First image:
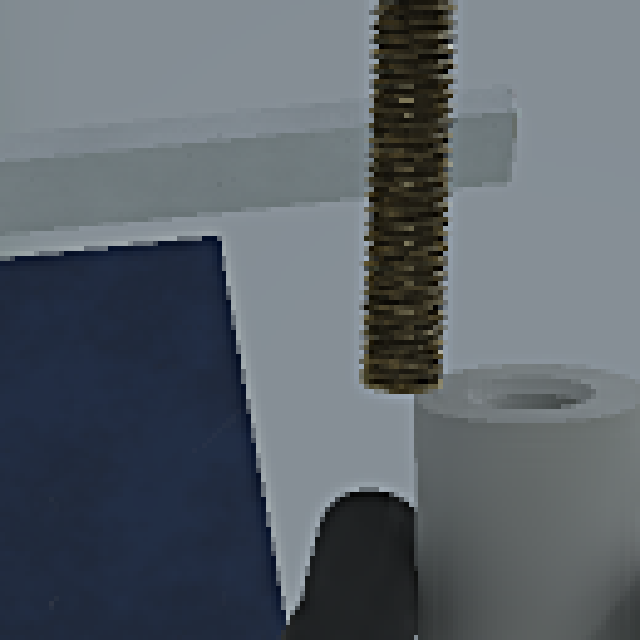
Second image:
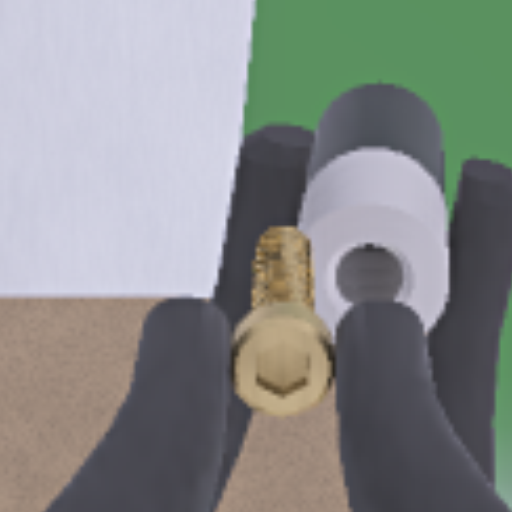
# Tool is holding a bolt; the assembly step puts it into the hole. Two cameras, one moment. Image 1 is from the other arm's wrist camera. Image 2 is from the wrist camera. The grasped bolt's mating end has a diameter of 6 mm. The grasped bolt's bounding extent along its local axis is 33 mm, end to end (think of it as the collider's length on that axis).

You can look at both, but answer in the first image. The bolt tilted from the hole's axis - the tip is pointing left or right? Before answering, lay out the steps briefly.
Tip at (401, 384)
20 mm back along its center line: (411, 97)
If it were straight, that would be at (394, 97)
The difference has a component of 16.7 px right
At about 14.79 px/mm, that's 16.7 / 14.79 = 1.1 mm
Its rear end leans asin(1.1 / 20) = 3° that way, so its tip points left
Answer: Left
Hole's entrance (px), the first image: (530, 392)
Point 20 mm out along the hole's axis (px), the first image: (528, 104)
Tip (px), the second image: (284, 252)
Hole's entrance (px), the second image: (369, 280)
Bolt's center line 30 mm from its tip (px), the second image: (282, 358)
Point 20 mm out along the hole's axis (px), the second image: (364, 350)
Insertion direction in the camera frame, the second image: [0.08, -0.33, 0.94]
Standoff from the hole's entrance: 0.3 mm
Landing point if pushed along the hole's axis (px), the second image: (284, 251)
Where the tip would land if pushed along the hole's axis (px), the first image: (401, 388)
